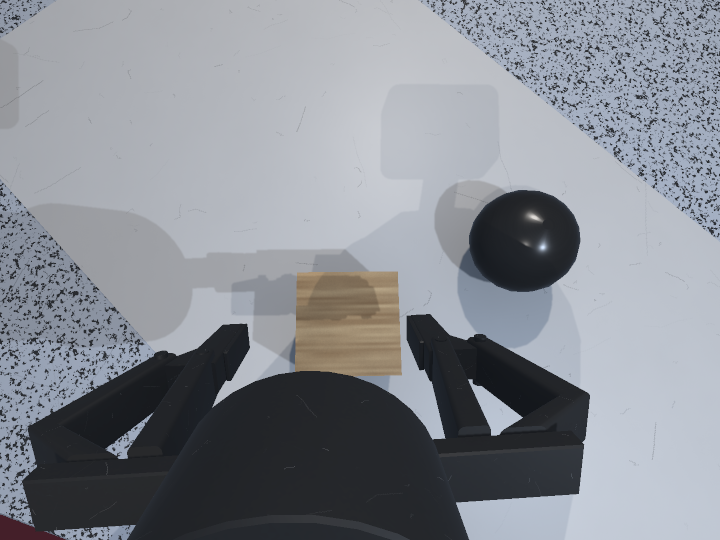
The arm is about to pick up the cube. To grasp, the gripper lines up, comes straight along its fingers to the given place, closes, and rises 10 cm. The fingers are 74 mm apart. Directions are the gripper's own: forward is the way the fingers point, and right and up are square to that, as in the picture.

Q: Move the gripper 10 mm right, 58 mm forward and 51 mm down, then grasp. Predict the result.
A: It's held firmly, and lifts cleanly.

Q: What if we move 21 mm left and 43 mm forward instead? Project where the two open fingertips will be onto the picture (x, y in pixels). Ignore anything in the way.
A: (230, 308) and (357, 302)

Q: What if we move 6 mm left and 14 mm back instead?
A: (226, 349) and (397, 339)

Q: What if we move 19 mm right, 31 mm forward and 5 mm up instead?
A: (296, 303) and (430, 297)
